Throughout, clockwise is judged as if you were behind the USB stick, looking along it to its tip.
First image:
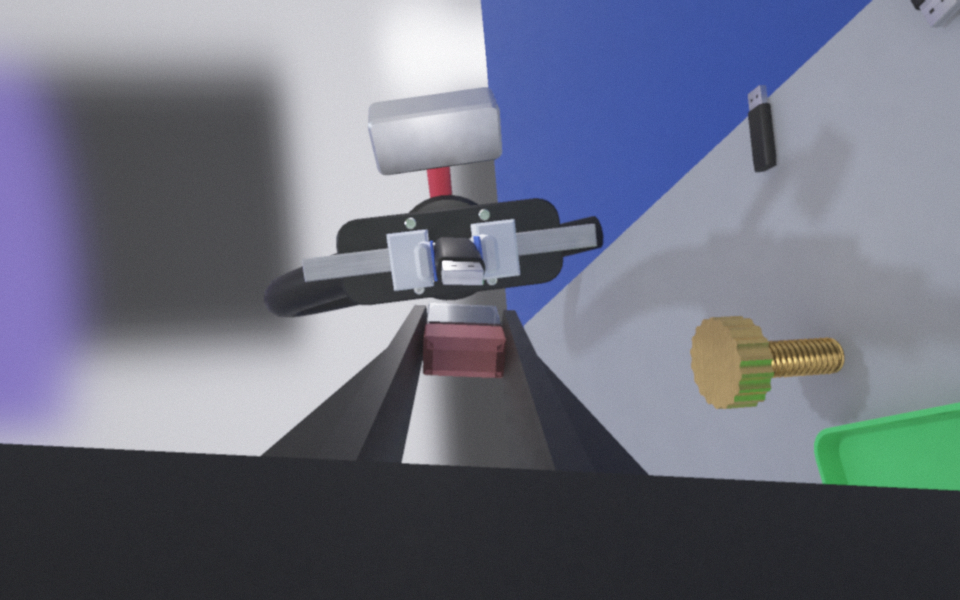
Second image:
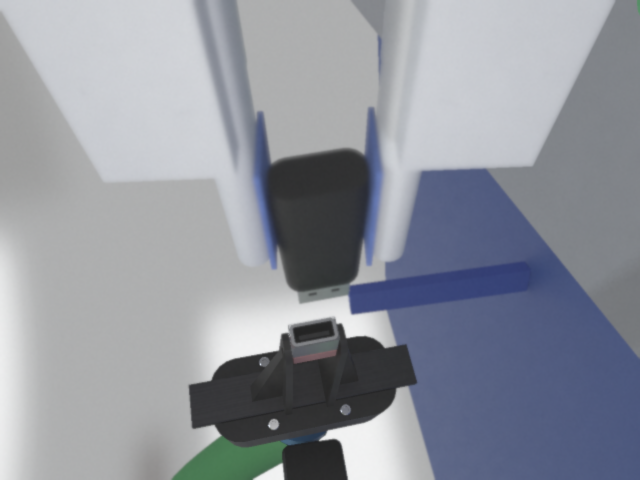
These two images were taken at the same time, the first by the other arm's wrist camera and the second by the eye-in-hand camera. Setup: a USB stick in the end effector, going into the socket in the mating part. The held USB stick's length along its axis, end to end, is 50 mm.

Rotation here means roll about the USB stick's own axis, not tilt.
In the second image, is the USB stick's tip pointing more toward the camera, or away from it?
Away
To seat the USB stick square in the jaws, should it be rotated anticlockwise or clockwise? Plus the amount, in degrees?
Clockwise, 9°
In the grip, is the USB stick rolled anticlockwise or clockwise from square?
Anticlockwise
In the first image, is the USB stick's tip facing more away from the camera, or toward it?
Toward
